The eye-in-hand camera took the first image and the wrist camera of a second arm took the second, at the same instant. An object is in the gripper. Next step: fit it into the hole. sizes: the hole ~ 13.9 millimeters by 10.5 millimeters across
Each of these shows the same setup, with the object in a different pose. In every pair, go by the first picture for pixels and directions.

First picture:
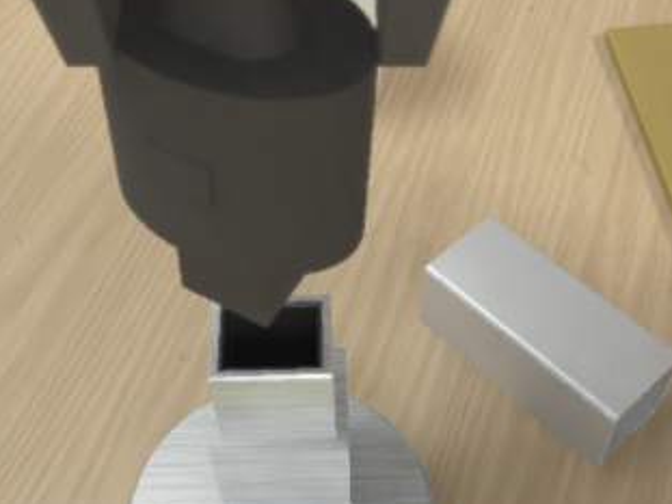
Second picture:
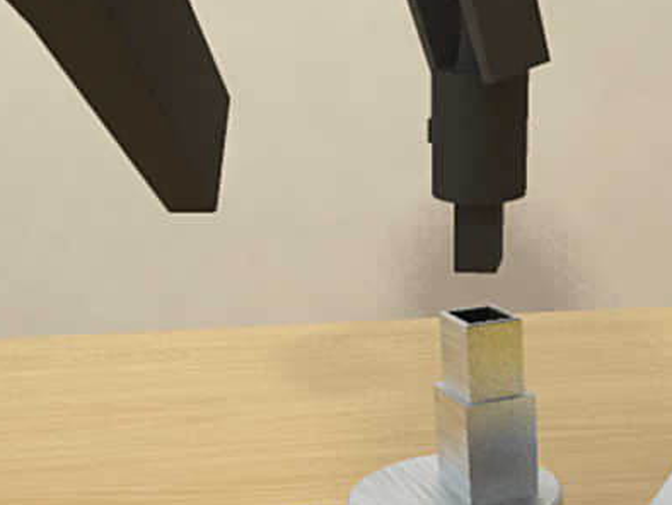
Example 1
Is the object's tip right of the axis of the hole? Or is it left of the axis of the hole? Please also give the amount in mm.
Left, 2.6 mm

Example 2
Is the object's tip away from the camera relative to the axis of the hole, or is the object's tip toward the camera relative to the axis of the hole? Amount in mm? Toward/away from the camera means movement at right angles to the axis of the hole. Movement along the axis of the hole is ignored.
Away, 2.0 mm
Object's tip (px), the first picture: [244, 283]
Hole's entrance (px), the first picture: [270, 335]

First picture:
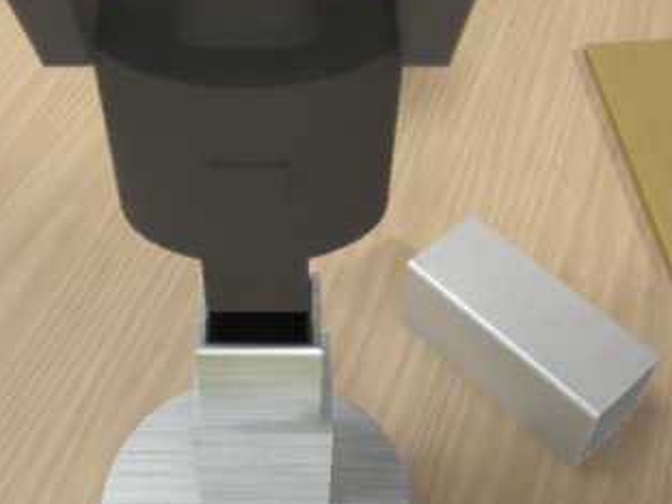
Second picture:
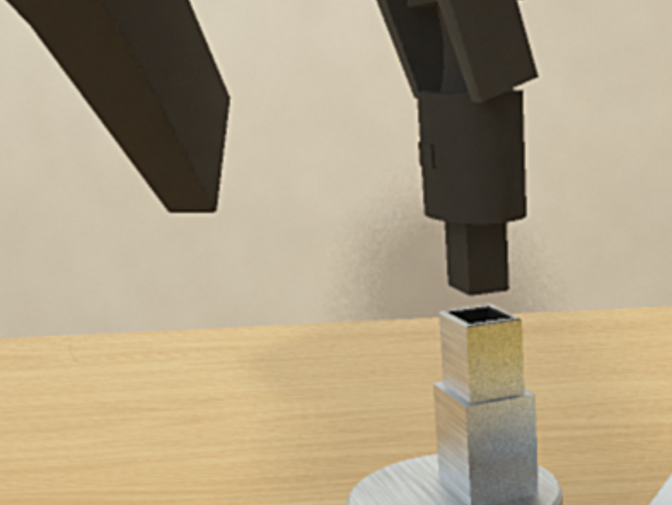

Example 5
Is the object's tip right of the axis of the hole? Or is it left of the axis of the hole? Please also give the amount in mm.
0.0 mm

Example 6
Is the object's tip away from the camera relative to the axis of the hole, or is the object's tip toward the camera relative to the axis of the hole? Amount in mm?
0.0 mm
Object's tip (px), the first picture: [258, 283]
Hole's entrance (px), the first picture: [259, 310]

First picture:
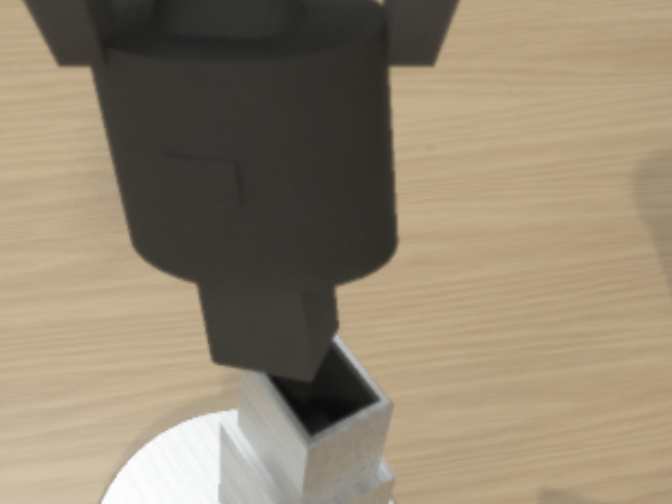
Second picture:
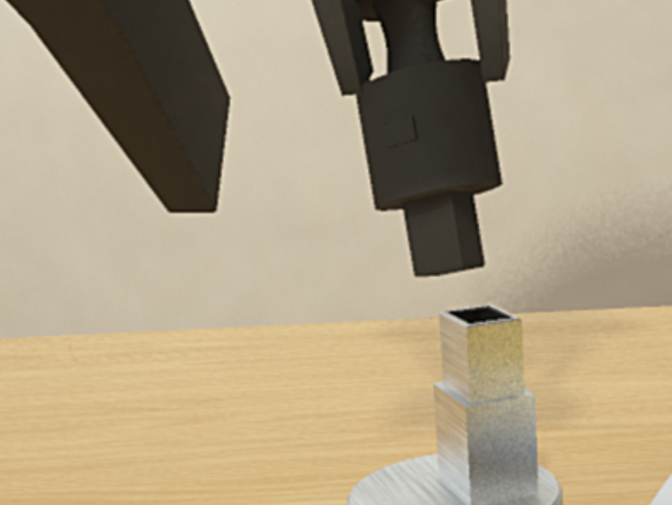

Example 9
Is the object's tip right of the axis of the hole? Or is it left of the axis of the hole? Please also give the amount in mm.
Left, 5.7 mm

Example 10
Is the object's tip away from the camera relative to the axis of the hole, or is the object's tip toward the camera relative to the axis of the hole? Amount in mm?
Toward, 3.7 mm
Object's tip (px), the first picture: [276, 348]
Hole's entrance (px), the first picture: [316, 378]

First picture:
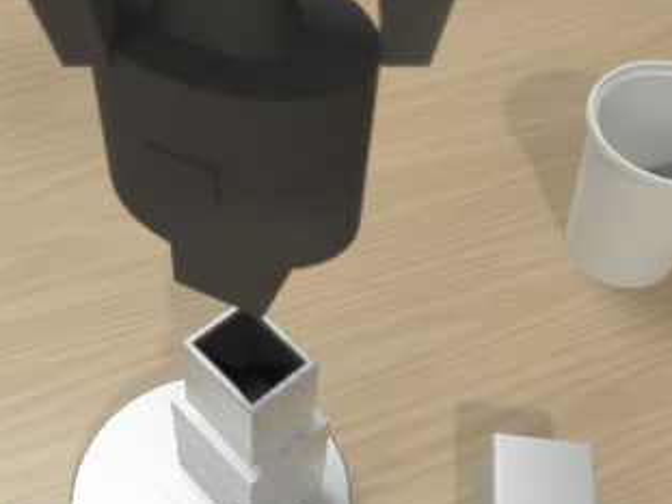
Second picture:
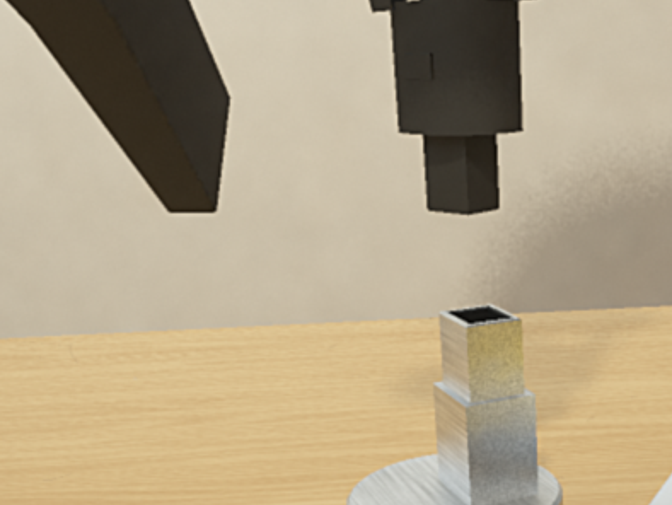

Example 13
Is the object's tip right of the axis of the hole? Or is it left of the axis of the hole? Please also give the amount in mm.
Left, 1.8 mm

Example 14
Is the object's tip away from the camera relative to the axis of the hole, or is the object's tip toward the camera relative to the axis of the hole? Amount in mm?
Toward, 3.1 mm
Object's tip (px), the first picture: [235, 274]
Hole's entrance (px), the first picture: [249, 352]
